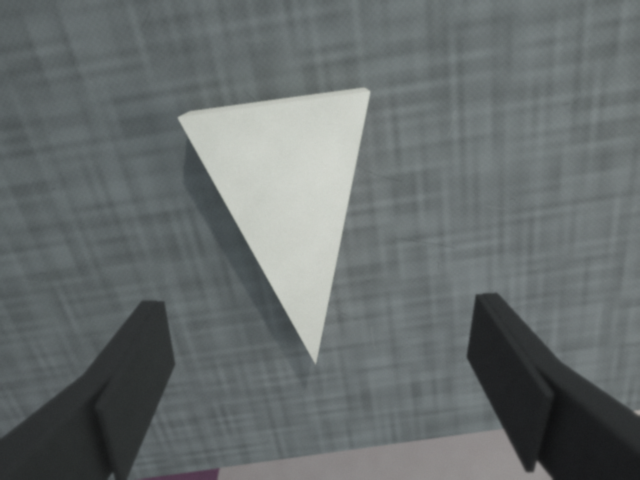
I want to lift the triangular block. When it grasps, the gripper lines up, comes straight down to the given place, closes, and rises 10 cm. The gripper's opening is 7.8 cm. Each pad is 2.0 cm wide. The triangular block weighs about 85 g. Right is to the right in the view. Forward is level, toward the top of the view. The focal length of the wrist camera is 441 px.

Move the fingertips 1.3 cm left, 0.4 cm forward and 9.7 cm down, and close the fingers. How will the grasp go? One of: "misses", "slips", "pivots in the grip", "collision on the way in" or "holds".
holds

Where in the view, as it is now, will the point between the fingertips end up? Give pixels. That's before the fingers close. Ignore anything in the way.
(286, 199)

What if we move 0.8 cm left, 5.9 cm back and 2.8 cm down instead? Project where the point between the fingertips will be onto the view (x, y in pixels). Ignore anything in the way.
(297, 419)

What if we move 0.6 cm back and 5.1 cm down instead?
(317, 262)

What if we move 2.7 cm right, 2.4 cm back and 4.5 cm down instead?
(390, 313)

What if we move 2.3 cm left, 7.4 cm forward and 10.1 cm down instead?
(257, 30)
